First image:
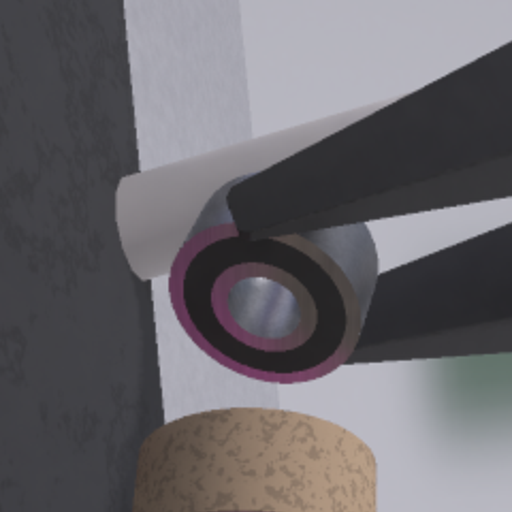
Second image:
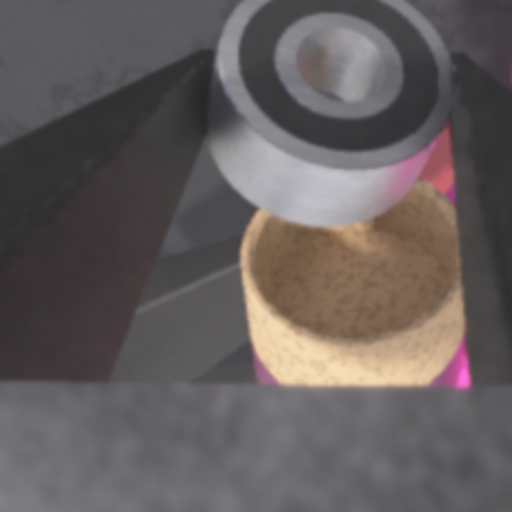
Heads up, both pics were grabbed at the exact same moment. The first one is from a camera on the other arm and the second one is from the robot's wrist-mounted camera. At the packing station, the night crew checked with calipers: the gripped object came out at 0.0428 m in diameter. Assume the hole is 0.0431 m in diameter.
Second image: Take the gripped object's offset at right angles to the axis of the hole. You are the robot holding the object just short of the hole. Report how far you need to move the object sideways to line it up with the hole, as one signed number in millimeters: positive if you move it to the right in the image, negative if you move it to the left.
+6.5 mm
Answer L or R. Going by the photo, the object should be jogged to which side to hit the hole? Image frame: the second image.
R
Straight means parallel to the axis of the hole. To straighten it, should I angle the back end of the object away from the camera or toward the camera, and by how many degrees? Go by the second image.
Away from the camera, 14 degrees
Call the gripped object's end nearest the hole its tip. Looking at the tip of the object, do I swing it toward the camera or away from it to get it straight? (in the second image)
Toward
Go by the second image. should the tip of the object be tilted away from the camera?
no
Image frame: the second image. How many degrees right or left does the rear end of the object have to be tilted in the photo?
14° left.
